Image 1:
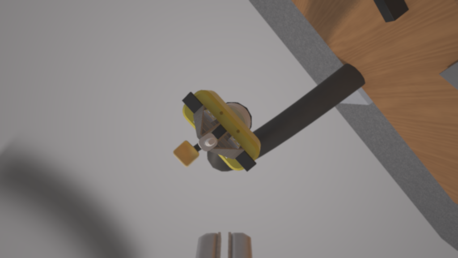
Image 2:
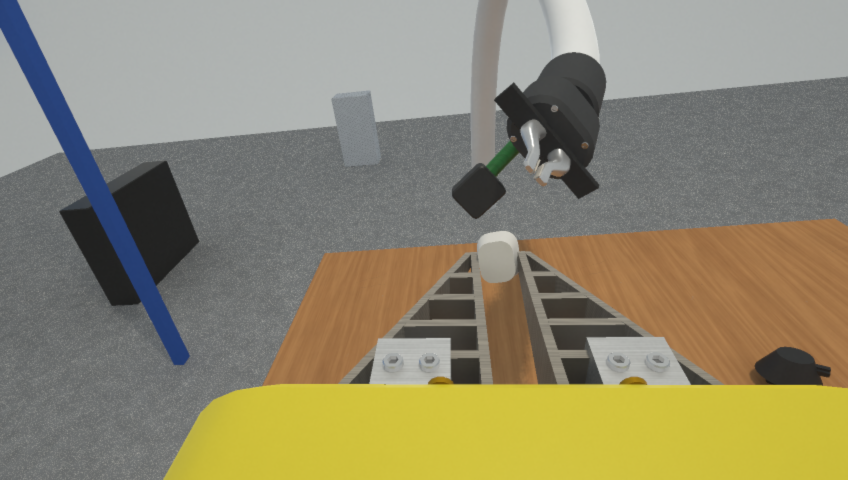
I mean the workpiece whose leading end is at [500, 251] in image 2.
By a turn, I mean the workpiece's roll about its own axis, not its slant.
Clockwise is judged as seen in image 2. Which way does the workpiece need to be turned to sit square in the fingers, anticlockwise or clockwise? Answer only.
clockwise
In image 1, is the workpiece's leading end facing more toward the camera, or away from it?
toward
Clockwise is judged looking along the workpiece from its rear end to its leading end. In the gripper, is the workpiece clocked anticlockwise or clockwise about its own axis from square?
anticlockwise
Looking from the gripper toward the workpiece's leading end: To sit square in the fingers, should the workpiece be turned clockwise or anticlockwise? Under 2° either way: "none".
clockwise
